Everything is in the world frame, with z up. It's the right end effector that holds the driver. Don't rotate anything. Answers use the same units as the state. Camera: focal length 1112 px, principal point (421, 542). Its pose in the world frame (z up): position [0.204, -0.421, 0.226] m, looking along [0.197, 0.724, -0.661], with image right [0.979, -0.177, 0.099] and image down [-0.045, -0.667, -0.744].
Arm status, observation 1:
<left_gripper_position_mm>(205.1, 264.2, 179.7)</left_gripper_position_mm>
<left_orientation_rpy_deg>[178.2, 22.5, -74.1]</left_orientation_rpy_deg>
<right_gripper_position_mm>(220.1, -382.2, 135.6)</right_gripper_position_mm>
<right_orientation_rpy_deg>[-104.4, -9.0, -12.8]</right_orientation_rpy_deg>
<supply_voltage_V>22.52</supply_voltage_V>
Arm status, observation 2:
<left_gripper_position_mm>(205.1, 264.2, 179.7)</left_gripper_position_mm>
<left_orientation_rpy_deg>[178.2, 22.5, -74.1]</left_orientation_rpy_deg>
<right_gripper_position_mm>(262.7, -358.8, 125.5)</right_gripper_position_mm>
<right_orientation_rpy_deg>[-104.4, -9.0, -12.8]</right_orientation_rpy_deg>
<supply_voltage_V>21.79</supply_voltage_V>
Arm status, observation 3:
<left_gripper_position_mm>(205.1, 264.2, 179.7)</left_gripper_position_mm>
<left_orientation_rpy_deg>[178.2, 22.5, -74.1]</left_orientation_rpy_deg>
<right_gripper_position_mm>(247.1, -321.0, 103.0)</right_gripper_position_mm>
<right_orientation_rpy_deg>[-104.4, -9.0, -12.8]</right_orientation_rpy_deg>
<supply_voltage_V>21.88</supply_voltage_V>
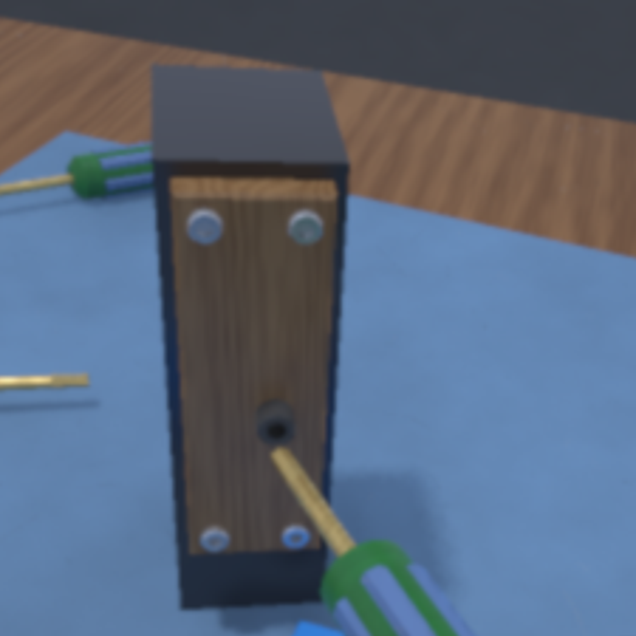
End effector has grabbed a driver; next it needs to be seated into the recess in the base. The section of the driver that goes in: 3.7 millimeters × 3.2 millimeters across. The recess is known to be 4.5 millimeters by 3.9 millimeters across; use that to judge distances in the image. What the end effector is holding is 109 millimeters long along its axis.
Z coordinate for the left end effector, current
179.7 mm
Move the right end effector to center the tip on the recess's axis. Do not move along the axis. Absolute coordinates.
(247.4, -321.0, 100.7)
